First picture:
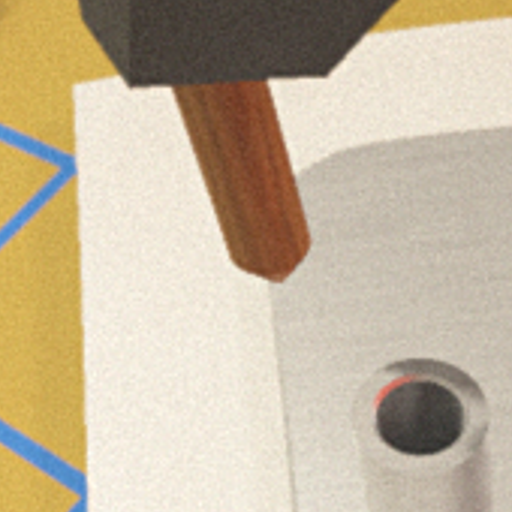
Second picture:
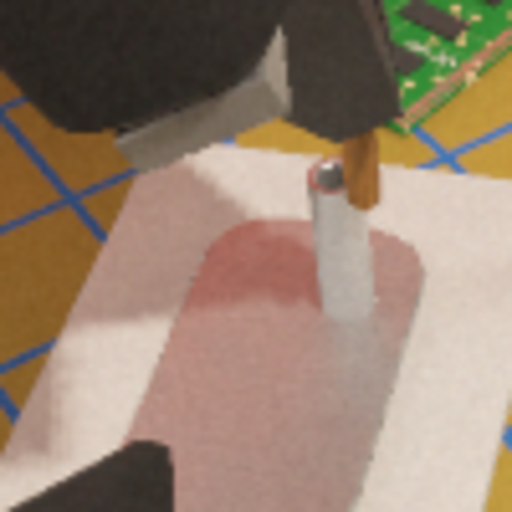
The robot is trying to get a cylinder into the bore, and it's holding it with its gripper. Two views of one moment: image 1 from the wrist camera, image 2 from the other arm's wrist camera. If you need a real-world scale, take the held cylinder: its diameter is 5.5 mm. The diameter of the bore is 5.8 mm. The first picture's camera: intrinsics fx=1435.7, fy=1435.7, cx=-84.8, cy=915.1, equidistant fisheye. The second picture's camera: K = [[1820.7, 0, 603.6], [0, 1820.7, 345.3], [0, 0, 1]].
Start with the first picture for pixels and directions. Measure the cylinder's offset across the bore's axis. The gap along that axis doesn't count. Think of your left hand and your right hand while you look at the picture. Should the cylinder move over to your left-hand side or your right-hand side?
It should move over to the right-hand side.

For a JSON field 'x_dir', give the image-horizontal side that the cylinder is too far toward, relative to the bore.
left

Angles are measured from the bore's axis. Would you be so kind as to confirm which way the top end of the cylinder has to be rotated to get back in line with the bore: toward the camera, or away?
Toward

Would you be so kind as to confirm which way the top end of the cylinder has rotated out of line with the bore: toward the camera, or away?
Away

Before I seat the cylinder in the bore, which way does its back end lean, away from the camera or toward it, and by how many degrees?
Away from the camera, by 3 degrees.

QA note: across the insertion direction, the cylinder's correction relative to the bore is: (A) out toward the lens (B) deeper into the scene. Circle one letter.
A

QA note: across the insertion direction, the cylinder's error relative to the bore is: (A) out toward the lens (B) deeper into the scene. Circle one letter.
B

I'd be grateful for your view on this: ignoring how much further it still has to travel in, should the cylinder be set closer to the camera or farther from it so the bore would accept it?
closer
